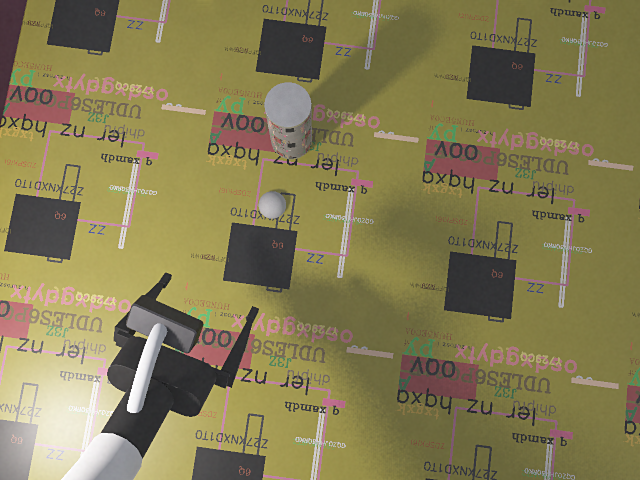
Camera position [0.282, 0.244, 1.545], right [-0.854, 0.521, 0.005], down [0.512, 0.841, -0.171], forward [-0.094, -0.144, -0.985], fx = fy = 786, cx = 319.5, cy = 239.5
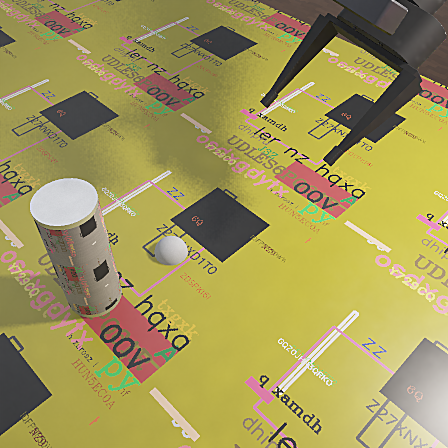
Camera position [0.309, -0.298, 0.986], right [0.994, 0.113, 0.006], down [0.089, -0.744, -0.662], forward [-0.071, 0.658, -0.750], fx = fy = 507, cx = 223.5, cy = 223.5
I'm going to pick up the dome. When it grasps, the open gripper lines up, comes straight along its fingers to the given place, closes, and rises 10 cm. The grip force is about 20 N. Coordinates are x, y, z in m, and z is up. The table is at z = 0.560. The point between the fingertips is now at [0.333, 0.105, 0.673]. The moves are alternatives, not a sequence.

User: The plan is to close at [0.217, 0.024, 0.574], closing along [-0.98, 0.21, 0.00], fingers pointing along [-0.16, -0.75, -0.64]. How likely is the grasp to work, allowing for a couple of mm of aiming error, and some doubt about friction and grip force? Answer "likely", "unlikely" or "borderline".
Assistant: unlikely

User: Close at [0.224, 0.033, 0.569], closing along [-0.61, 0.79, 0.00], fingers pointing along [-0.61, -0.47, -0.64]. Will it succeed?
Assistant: No.

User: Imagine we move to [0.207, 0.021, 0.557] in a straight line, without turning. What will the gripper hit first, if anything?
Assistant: The table

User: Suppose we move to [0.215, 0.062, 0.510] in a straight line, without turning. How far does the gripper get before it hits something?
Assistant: About 0.140 m
